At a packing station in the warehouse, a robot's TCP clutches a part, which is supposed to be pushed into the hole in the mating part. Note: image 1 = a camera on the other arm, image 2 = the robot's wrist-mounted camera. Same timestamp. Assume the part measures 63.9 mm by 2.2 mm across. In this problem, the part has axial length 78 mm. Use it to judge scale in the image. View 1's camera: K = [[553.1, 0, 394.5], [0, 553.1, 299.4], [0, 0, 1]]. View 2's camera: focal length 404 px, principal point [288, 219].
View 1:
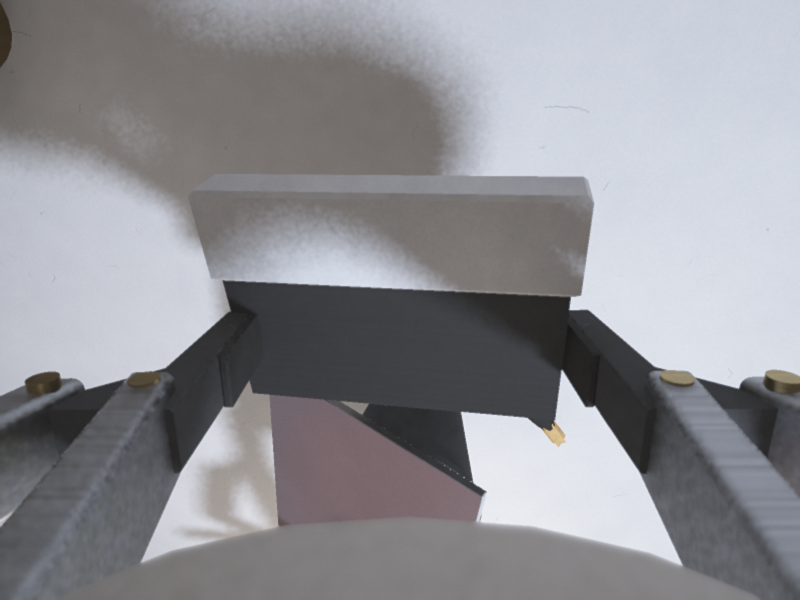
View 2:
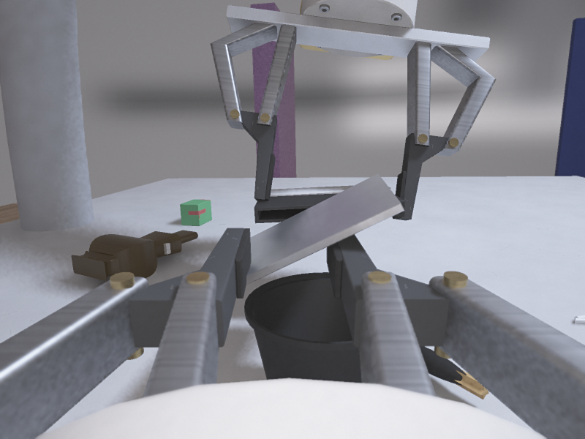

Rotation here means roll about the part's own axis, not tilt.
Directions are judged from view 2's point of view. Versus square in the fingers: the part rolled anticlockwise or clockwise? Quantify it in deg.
28° anticlockwise

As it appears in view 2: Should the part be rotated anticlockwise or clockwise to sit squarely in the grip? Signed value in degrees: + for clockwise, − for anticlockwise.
28

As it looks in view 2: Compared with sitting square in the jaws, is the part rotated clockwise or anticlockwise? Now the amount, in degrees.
28° anticlockwise

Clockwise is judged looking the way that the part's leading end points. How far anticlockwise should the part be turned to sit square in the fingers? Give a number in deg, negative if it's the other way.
-28

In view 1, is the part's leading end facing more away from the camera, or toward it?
toward
